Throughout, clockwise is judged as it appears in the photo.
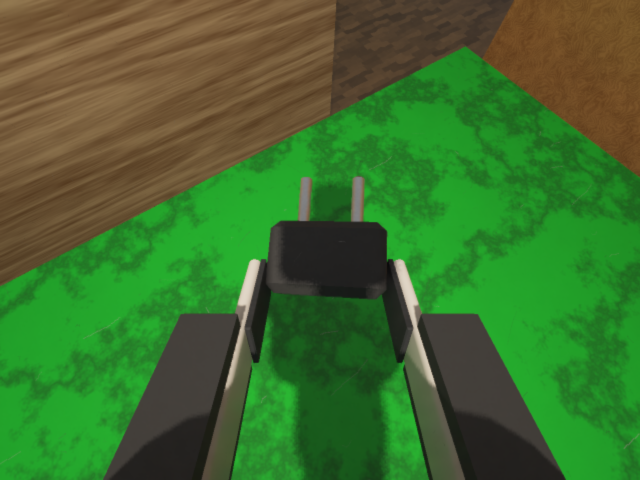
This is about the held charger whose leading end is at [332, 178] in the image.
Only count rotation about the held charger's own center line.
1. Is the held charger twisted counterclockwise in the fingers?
yes
